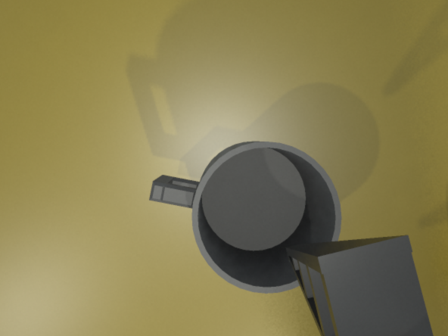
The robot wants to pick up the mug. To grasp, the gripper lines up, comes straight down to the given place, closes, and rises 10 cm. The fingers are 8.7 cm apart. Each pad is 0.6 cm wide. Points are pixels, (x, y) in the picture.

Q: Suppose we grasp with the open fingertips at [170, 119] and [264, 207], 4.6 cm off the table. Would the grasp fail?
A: No.
